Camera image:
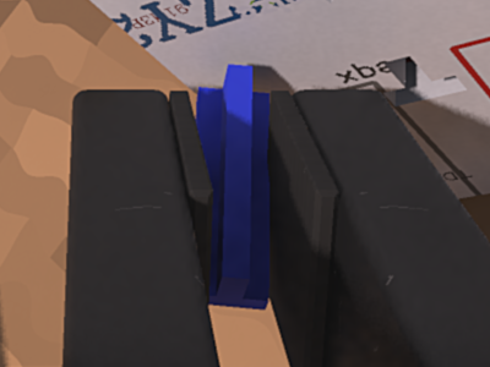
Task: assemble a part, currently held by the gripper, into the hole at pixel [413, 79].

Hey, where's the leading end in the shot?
(235, 83)

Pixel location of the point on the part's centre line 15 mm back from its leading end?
(232, 204)

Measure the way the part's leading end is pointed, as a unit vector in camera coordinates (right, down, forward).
[0.09, -0.83, 0.55]

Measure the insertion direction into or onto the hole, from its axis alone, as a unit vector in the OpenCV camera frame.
[0.16, -0.81, 0.56]

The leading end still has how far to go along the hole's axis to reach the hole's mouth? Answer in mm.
2 mm

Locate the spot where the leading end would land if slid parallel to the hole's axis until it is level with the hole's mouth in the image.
(237, 67)

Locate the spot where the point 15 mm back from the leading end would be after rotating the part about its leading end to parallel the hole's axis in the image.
(222, 202)

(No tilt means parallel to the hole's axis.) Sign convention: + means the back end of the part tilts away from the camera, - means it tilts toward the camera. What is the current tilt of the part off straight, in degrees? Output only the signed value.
+2

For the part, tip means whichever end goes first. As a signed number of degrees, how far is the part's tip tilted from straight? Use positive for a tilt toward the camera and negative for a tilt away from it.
+2°

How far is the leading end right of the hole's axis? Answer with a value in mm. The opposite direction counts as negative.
-19

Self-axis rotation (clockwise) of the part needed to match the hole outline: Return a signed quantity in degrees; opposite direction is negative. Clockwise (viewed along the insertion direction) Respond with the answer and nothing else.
-40

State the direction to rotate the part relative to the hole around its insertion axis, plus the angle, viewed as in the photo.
counterclockwise, 40°

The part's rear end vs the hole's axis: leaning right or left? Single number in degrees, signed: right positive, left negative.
4
